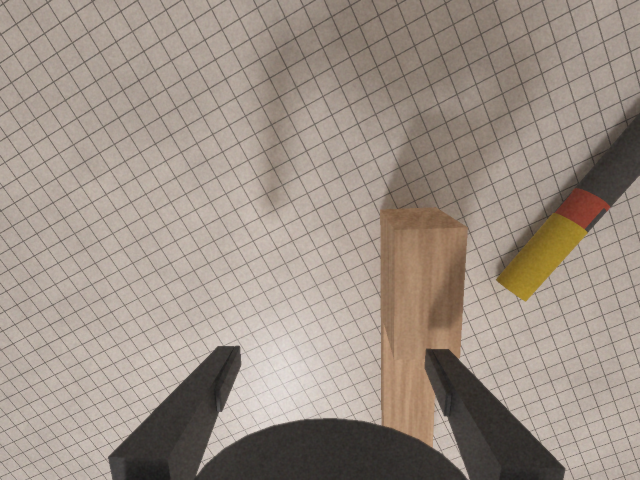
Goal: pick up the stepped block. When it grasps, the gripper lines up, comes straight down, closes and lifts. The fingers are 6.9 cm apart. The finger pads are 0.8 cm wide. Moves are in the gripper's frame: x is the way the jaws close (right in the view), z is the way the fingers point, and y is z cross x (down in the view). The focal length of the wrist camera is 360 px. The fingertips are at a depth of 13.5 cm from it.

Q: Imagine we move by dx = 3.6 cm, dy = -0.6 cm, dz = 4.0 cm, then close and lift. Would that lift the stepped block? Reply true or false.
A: true

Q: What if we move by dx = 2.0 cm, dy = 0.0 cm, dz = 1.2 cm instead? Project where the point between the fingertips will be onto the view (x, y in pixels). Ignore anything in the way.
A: (380, 338)

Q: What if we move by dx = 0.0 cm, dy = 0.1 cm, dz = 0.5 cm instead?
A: (332, 350)

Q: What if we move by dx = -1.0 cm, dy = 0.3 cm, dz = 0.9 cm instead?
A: (306, 349)

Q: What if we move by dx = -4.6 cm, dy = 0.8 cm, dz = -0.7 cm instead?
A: (206, 385)

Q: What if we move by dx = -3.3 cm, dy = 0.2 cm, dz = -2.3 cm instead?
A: (226, 402)

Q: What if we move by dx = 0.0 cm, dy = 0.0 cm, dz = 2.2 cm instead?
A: (332, 327)

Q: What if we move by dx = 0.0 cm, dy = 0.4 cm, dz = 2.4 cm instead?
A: (332, 333)
